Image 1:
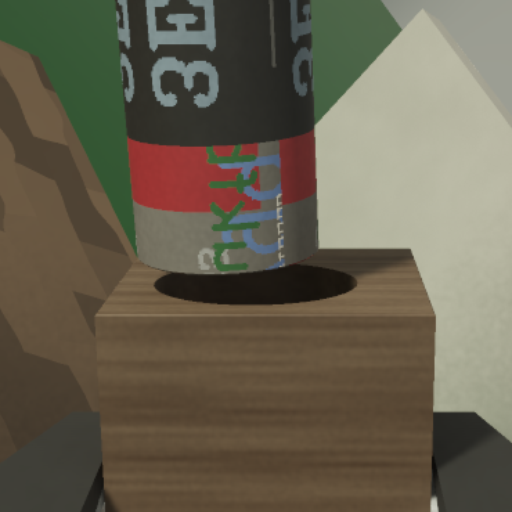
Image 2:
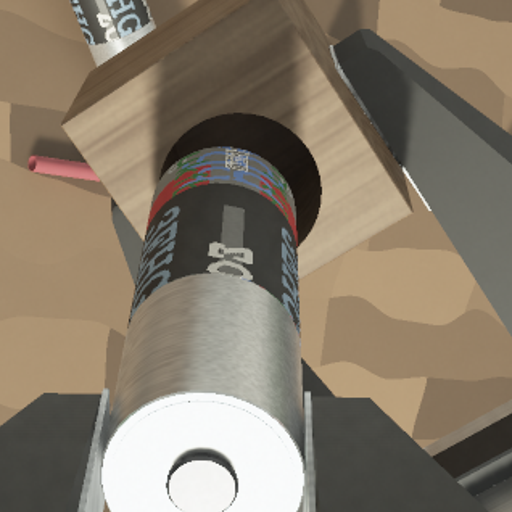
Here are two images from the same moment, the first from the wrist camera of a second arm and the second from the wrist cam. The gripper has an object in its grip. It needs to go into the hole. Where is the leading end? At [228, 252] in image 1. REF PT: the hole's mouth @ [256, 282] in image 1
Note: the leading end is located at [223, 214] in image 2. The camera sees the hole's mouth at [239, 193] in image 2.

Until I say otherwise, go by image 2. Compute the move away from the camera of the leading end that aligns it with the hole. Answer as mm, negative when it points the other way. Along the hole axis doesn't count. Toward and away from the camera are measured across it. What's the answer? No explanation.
-2.4

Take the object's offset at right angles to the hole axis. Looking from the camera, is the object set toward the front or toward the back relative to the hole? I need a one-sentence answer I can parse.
It is set toward the back.

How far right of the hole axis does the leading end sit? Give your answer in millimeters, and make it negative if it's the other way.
-2.0

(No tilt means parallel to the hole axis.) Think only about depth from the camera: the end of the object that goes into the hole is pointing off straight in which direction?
Toward the camera

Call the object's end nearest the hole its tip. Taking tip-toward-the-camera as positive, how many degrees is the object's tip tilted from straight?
4 degrees

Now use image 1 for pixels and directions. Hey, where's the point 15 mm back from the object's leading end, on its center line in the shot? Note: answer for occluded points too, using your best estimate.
[220, 122]

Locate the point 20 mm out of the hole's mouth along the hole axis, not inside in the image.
[253, 108]

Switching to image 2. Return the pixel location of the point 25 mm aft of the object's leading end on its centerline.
[217, 290]

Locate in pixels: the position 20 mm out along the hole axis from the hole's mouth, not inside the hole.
[235, 238]

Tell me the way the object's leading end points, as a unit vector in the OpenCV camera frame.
[0.02, -0.47, 0.88]

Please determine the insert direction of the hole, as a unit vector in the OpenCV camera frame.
[0.03, -0.40, 0.91]

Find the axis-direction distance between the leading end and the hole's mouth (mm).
3.6

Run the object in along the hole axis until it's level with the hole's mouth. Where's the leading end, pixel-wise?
[224, 207]

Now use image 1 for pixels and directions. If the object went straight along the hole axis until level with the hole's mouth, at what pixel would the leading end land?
[229, 283]

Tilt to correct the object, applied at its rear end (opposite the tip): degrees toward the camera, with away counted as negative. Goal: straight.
-4°

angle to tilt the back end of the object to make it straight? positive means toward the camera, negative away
-4°
